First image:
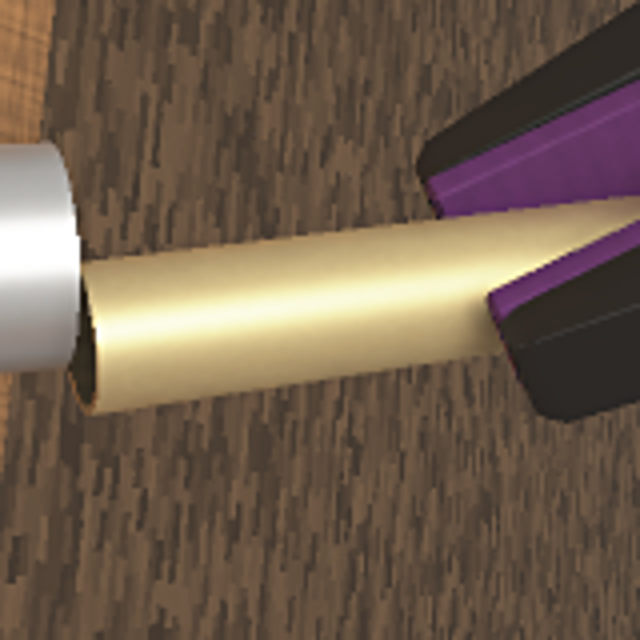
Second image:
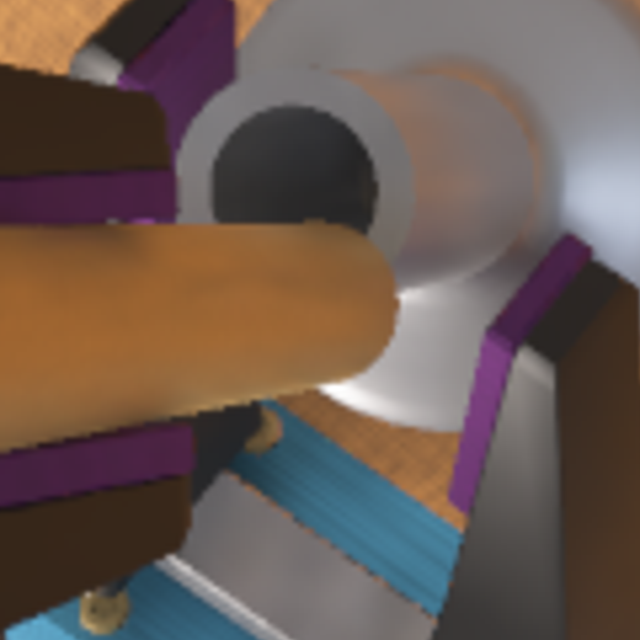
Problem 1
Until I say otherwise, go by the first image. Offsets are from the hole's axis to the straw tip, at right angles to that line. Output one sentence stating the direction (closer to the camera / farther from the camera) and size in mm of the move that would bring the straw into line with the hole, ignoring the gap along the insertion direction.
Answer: Move it 4.3 mm farther from the camera.

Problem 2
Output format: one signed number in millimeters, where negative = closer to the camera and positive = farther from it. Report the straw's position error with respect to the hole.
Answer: -4.3

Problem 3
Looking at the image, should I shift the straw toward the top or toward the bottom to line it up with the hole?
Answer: Shift it toward the top of the image.

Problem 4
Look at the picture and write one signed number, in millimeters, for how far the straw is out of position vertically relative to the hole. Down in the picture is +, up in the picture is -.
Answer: +5.6 mm

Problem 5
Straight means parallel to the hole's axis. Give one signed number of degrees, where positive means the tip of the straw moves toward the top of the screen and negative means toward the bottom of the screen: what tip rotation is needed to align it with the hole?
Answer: 3

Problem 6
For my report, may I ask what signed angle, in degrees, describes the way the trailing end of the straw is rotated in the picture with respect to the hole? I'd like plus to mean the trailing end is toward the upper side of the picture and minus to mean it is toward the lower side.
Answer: +3°
